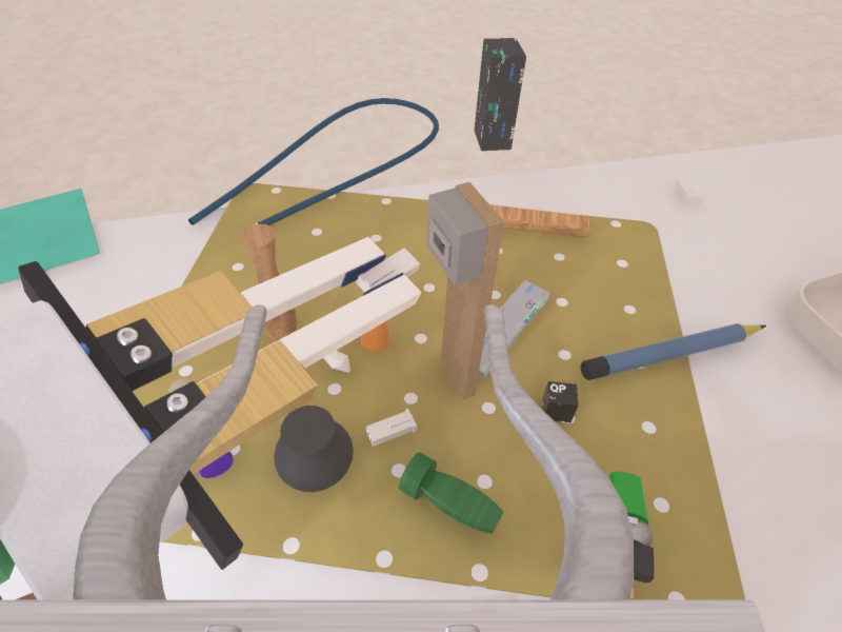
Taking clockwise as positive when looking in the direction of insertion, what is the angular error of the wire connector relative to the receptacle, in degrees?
16°
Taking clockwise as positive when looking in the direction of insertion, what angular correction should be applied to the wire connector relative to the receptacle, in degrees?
-16°
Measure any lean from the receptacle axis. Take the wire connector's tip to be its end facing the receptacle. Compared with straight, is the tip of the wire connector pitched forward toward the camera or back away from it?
The tip is pitched back away from the camera.
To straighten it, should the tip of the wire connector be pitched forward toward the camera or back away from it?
The tip should be pitched forward toward the camera.
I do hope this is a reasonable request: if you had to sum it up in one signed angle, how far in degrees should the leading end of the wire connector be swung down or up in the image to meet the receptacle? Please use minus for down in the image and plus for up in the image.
-14°
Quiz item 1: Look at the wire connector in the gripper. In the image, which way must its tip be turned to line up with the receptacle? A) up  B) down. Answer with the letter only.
B
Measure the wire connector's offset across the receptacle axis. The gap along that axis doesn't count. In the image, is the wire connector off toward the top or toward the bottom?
Bottom
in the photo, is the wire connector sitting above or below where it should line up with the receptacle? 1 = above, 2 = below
2
